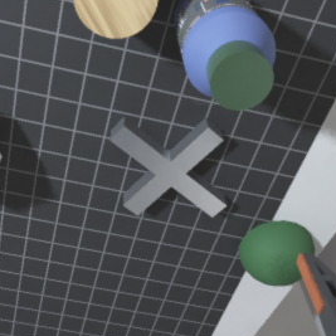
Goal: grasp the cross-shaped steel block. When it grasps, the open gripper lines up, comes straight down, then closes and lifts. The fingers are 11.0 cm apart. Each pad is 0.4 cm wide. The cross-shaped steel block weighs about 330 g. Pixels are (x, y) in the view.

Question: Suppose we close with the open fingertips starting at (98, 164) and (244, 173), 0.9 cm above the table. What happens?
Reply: It's held firmly, and lifts cleanly.
